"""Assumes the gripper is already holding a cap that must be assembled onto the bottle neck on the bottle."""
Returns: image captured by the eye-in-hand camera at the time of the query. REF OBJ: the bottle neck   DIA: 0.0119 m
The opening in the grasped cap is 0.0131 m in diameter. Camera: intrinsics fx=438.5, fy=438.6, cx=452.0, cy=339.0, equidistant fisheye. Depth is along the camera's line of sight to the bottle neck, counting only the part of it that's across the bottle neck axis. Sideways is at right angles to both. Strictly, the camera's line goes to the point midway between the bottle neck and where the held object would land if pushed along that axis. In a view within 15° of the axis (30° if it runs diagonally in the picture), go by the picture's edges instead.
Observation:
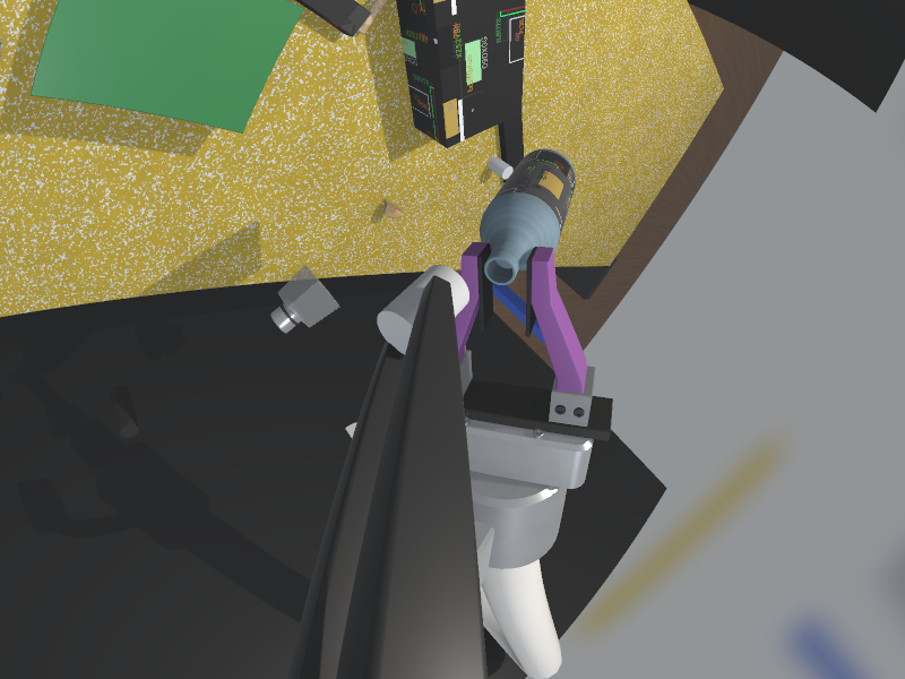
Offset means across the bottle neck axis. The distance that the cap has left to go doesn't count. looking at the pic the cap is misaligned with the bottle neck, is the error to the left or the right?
to the left
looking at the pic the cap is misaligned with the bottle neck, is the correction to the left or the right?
to the right
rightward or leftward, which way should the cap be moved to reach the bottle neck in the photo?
rightward
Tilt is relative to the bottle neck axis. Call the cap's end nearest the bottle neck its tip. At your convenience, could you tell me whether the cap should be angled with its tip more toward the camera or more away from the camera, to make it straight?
Away
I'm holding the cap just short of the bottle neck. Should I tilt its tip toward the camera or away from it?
Away from the camera.
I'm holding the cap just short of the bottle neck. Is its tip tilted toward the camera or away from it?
Toward the camera.
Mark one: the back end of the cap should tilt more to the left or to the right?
right
